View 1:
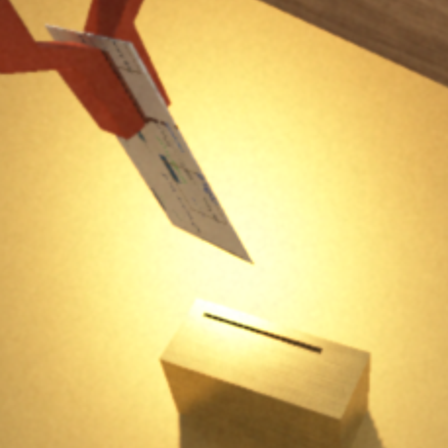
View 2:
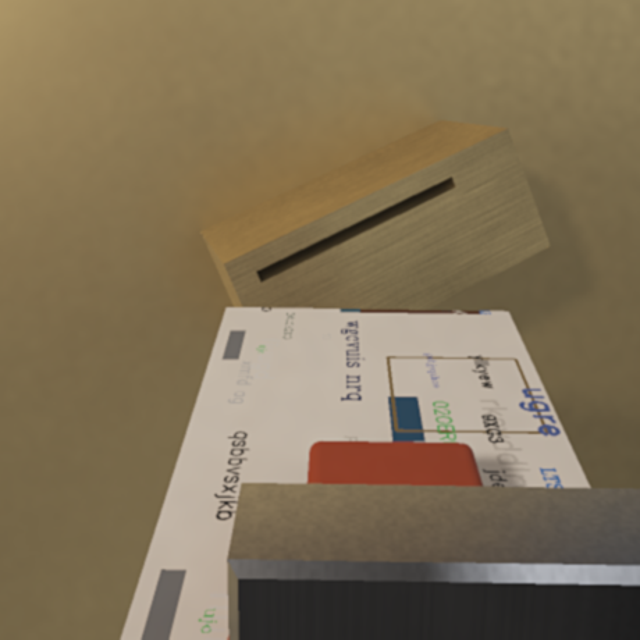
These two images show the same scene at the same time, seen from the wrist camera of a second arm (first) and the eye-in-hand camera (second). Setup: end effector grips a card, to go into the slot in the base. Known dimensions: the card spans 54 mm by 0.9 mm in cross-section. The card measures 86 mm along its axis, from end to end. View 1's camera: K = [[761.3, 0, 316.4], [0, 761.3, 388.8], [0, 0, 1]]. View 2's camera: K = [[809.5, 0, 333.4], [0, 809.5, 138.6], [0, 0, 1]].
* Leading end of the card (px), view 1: (211, 244)
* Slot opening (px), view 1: (261, 332)
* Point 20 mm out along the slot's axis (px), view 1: (256, 302)
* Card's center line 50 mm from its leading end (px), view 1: (145, 134)
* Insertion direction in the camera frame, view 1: [0.03, 0.55, 0.83]
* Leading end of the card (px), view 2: (367, 311)
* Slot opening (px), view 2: (359, 228)
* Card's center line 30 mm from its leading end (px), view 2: (373, 394)
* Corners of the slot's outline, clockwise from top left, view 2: (256, 271), (451, 176), (455, 187), (261, 282)
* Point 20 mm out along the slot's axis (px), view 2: (386, 243)
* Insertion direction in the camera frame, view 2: [-0.29, -0.07, 0.96]
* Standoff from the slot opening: 48.1 mm
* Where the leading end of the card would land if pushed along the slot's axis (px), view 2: (304, 257)
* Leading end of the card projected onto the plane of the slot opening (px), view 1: (227, 323)

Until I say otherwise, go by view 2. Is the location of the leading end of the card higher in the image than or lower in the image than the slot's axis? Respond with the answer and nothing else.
Lower

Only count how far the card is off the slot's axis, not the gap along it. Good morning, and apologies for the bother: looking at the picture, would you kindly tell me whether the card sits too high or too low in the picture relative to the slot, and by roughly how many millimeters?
Too low, by 6.7 mm

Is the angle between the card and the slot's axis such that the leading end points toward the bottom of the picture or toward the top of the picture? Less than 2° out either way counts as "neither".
Up

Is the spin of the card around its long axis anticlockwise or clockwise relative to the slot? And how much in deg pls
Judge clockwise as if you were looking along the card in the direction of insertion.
Clockwise, 22°

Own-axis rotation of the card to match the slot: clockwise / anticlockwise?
Anticlockwise

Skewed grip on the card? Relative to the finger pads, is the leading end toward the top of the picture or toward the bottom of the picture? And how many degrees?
0°

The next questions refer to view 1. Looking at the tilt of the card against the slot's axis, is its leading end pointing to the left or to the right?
Right

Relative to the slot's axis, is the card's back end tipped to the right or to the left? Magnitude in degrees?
Left, 17°
